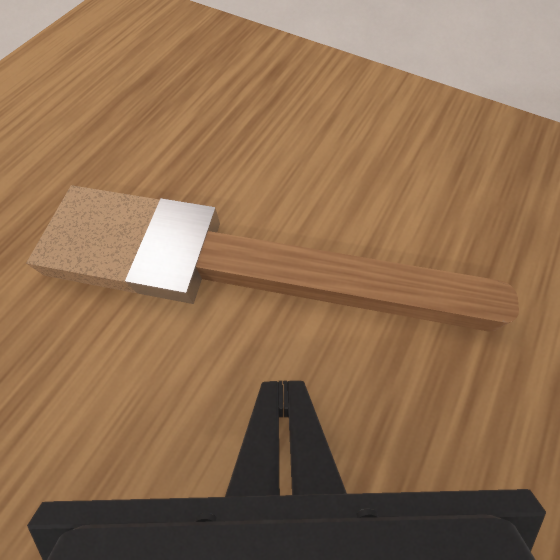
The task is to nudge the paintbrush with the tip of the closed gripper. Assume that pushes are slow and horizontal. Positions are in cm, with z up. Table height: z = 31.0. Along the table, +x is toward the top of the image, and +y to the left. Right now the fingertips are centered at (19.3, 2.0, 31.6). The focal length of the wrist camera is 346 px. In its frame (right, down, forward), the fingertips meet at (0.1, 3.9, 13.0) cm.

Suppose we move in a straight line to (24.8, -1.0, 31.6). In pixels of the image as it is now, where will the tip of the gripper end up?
(350, 255)

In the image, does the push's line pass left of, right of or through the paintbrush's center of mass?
Right of it

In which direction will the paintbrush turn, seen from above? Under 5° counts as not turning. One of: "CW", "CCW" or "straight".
CCW
